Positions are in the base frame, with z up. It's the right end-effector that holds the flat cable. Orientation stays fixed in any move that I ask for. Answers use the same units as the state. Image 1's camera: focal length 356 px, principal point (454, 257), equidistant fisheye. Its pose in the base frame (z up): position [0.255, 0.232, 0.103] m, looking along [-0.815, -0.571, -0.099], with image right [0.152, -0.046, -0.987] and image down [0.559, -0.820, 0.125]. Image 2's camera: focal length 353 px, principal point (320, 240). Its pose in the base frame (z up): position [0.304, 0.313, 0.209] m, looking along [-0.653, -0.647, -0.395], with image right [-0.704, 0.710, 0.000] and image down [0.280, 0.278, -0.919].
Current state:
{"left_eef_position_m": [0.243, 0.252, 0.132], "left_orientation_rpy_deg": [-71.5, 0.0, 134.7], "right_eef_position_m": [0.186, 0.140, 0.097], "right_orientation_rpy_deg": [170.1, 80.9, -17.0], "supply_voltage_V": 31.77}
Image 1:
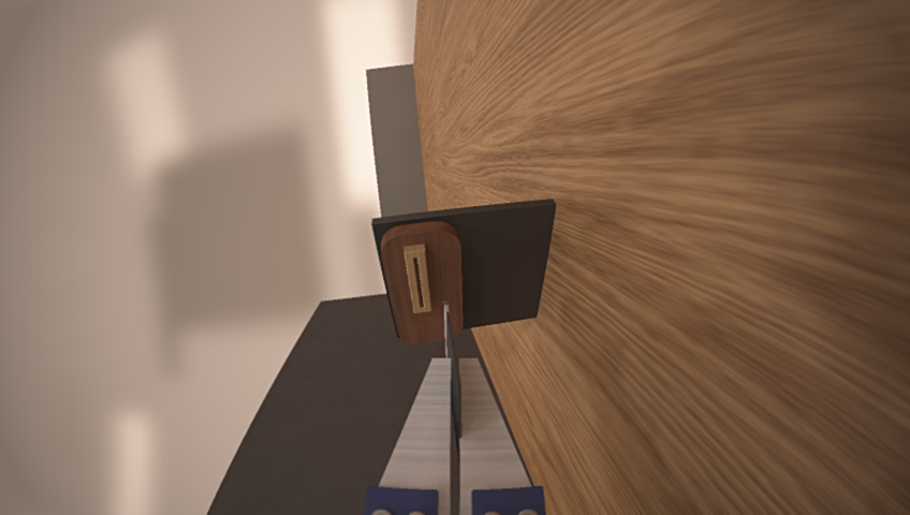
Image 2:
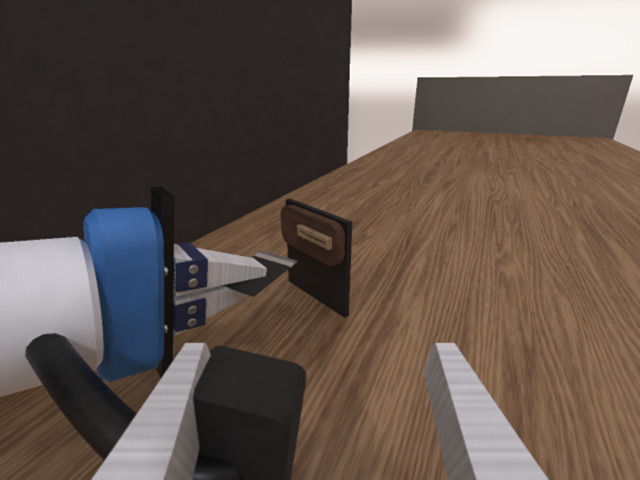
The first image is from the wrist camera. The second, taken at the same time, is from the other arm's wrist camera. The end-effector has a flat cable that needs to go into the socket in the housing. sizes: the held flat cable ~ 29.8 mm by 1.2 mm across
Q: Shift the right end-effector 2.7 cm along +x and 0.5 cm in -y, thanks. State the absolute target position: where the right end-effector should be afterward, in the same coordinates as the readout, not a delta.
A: [0.213, 0.135, 0.097]
